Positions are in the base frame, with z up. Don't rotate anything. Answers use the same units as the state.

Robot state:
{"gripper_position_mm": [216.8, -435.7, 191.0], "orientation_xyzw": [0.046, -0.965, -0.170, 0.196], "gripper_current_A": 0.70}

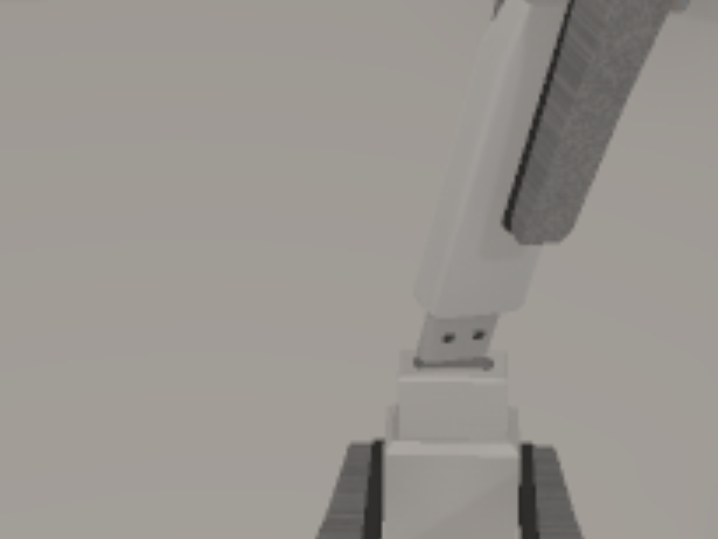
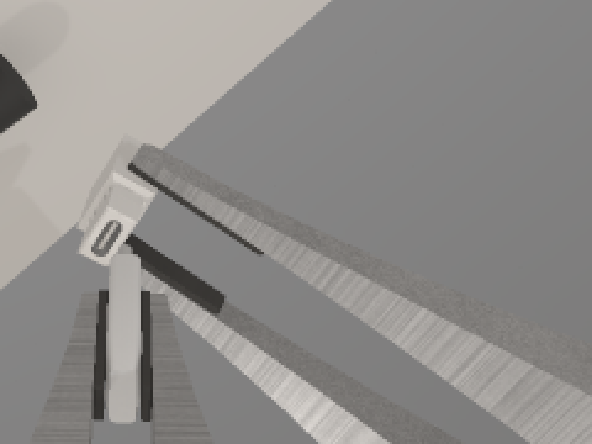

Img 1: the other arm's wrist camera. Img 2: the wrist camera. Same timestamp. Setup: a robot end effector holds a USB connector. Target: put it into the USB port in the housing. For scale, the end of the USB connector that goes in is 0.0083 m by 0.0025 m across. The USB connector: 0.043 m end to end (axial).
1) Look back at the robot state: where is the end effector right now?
[216.8, -435.7, 191.0]

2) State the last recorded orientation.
[0.046, -0.965, -0.170, 0.196]
